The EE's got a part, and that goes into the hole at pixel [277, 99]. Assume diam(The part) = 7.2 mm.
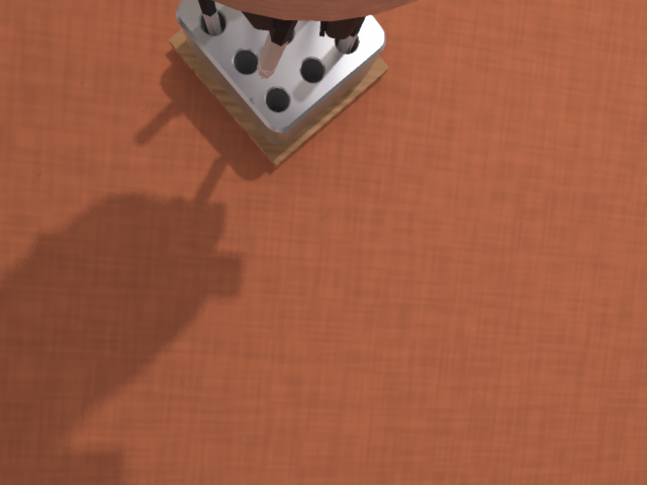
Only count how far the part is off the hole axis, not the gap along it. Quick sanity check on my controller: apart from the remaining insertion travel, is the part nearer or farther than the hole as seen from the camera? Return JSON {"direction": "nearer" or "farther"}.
{"direction": "farther"}

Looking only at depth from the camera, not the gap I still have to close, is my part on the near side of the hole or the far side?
It's on the far side.

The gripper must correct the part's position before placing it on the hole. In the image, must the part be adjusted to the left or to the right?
To the right

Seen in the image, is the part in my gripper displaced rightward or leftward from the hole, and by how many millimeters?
Leftward, 7 mm

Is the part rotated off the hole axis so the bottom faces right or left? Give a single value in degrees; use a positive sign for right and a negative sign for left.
-10

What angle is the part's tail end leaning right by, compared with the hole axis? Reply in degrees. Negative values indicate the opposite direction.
10

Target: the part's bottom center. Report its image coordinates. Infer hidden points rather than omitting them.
[261, 78]

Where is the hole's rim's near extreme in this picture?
[277, 111]

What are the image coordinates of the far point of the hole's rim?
[277, 87]

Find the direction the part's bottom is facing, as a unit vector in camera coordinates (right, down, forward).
[-0.31, -0.07, 0.95]

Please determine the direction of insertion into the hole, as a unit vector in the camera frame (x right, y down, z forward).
[-0.14, -0.06, 0.99]

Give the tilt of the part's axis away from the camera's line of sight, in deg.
22°

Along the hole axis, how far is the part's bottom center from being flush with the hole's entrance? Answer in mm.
12 mm

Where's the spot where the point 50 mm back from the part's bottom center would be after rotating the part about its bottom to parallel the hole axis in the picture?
[257, 17]

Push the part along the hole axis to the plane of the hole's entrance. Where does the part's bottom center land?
[262, 87]
